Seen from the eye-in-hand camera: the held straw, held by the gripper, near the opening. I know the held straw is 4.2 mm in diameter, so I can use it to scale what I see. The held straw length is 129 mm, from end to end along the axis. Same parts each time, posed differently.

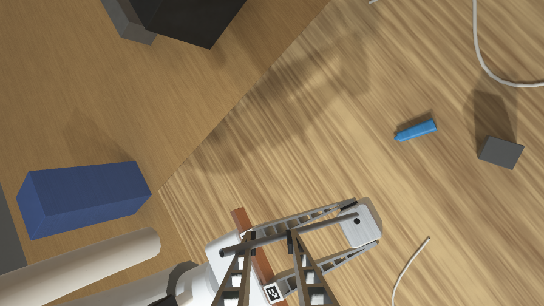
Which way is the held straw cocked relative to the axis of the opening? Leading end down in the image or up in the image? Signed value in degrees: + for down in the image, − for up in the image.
-2

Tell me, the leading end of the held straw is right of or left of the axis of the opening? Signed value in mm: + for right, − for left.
0.0
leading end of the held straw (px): (356, 214)

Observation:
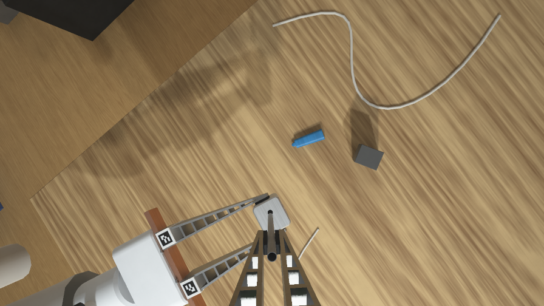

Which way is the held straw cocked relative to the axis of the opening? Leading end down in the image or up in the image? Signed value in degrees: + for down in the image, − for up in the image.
0

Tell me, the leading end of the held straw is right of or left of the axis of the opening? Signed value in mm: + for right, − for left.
0.0
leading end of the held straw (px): (270, 215)

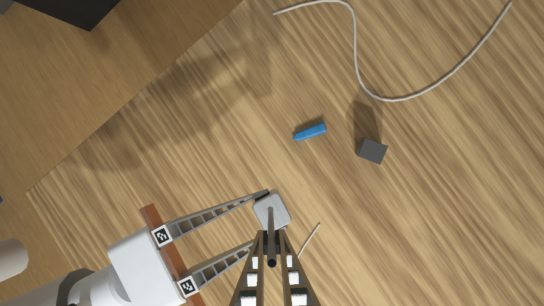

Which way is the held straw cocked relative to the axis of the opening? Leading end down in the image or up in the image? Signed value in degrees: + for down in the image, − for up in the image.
-2

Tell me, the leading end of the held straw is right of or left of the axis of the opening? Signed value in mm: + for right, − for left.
0.0
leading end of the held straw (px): (270, 209)

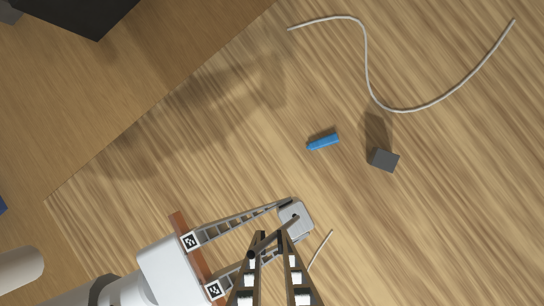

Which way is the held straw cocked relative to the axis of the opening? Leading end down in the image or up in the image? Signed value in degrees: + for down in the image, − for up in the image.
1

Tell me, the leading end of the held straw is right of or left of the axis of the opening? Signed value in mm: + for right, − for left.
0.0
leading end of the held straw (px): (297, 217)

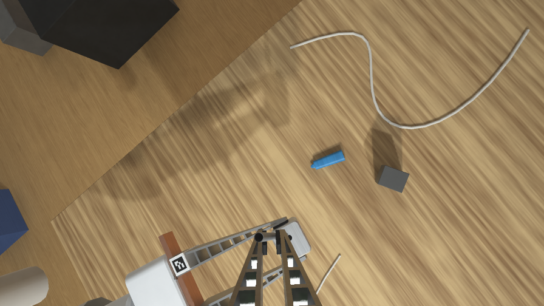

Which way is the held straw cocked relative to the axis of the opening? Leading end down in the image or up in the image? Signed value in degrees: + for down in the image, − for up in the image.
6

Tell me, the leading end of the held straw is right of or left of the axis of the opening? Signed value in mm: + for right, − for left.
-3.0
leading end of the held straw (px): (285, 235)

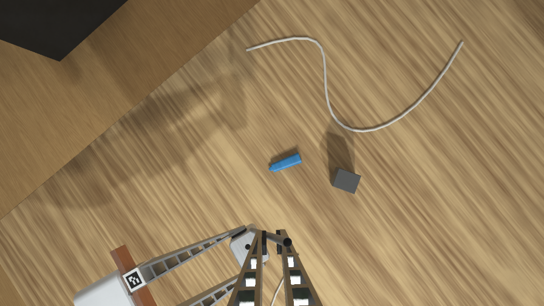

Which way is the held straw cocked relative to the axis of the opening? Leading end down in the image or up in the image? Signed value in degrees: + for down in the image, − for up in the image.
5

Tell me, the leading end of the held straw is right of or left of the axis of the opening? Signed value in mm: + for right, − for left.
3.1
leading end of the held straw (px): (251, 230)
